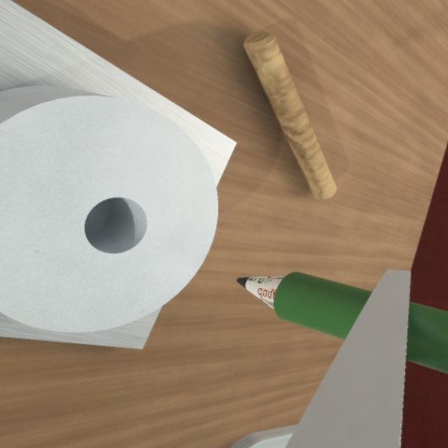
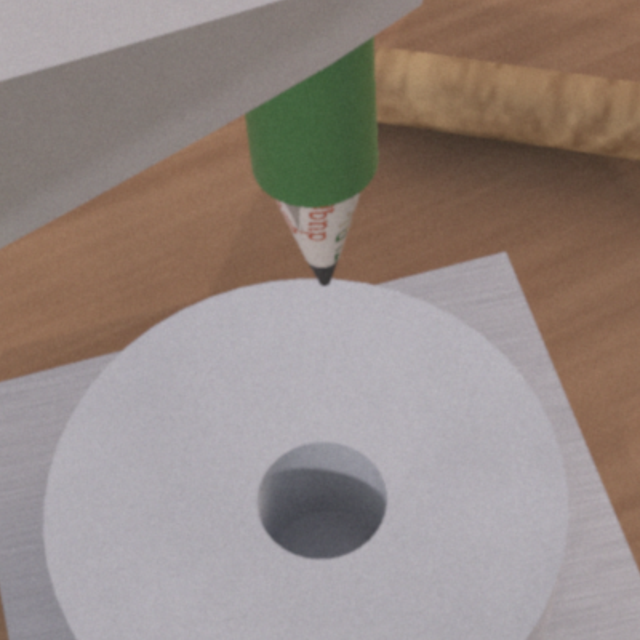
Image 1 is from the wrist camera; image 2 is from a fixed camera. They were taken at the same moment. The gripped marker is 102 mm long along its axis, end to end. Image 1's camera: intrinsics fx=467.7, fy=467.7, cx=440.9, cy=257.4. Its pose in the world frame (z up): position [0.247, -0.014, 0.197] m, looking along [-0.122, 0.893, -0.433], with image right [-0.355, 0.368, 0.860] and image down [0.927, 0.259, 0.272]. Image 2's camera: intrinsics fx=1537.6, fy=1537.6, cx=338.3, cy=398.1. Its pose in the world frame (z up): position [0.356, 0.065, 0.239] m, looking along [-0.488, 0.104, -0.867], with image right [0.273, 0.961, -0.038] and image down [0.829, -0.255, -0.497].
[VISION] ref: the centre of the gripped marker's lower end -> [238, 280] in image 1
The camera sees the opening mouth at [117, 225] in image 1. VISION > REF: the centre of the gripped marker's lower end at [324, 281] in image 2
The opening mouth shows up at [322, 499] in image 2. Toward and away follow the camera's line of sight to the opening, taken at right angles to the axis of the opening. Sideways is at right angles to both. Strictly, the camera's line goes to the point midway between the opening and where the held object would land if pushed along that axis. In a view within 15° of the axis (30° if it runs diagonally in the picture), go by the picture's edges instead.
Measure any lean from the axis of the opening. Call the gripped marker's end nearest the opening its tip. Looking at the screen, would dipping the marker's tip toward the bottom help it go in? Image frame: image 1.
No

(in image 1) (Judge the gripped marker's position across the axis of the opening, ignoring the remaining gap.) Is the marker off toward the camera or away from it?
away

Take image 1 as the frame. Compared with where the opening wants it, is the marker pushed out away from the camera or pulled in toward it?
Pushed out

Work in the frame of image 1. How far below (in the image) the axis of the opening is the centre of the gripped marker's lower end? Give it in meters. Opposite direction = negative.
0.000

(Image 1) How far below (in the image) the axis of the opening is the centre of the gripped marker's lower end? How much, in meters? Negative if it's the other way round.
0.000
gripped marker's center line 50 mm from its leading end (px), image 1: [386, 323]
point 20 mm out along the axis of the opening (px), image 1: [153, 241]
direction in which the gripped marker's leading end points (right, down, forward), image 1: [-0.89, -0.19, 0.40]
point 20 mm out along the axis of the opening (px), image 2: [315, 435]
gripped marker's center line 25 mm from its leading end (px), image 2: [312, 127]
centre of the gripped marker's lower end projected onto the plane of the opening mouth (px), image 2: [342, 498]
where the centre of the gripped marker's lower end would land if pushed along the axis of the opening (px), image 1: [125, 230]
